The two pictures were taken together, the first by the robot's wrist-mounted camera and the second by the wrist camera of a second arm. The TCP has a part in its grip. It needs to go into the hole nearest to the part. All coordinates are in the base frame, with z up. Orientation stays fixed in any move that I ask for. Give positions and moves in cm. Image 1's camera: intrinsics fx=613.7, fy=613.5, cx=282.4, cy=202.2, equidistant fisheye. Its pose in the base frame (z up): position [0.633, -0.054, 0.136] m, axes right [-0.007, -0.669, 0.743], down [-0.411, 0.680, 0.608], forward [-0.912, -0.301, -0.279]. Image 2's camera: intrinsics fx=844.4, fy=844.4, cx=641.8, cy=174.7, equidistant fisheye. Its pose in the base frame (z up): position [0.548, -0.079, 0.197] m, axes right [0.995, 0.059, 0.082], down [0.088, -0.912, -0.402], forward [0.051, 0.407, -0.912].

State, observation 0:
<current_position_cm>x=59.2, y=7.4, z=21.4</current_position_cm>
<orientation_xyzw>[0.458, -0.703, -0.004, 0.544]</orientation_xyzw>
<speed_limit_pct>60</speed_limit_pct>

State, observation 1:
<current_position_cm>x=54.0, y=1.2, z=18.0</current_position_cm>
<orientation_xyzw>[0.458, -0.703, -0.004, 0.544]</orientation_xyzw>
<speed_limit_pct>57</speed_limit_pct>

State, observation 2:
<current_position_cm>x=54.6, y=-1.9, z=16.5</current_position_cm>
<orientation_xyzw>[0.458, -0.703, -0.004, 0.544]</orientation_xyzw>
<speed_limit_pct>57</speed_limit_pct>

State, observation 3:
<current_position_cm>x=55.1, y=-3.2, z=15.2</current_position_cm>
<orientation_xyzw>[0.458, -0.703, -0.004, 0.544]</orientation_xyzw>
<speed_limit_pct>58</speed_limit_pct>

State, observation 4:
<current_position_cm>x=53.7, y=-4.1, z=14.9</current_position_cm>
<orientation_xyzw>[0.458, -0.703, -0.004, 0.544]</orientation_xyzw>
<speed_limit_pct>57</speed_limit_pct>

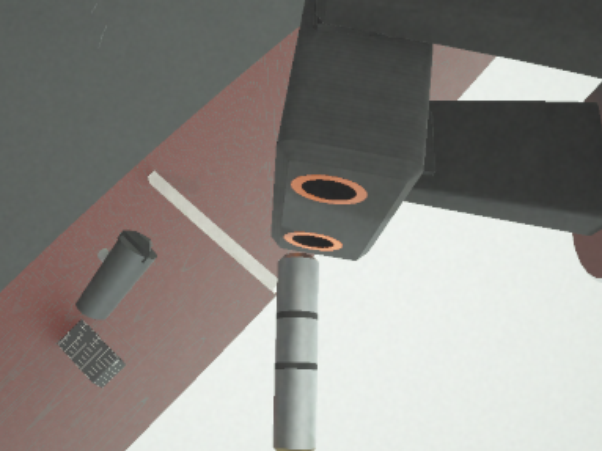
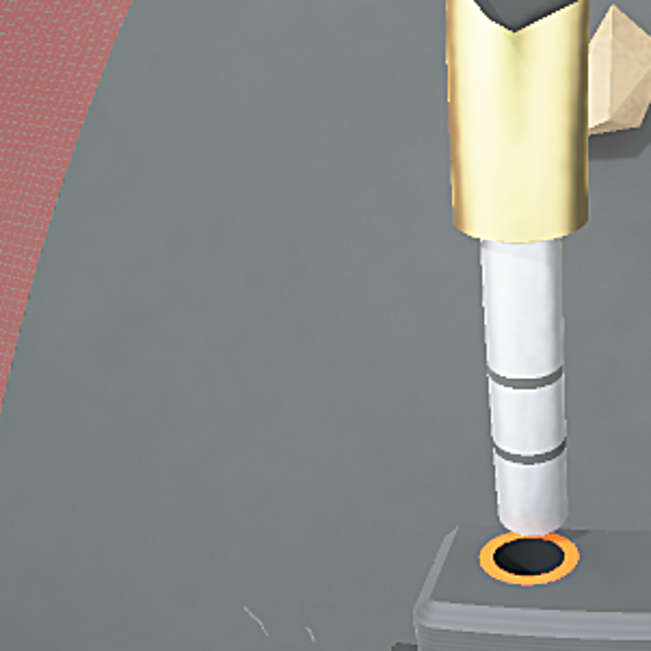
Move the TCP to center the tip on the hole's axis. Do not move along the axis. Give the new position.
x=53.7, y=-4.2, z=15.1

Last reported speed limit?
57%
